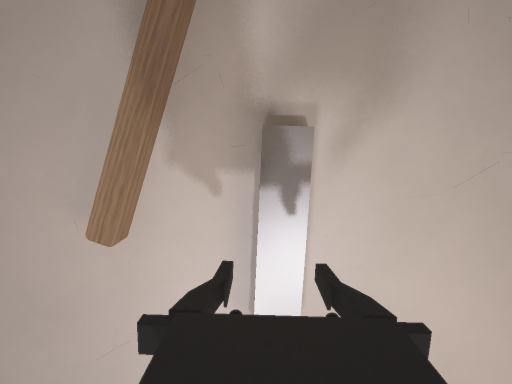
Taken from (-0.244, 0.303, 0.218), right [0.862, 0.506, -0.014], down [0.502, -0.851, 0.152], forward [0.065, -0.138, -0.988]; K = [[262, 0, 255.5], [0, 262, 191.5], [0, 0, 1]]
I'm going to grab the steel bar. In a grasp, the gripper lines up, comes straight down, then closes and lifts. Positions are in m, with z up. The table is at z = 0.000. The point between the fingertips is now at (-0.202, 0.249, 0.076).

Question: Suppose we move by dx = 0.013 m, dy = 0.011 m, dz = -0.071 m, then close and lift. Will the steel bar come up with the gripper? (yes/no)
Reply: no

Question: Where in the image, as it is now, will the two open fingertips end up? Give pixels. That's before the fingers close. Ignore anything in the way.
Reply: (261, 229) and (317, 230)

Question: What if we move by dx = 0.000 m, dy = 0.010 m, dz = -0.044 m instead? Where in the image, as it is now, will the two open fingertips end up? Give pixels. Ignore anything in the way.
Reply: (245, 232) and (309, 233)

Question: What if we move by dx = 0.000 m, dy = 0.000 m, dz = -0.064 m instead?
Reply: (241, 234) and (298, 236)

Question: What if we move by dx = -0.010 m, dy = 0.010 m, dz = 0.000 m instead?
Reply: (225, 246) and (308, 249)

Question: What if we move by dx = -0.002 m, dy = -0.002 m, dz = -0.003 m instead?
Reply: (229, 269) and (309, 271)
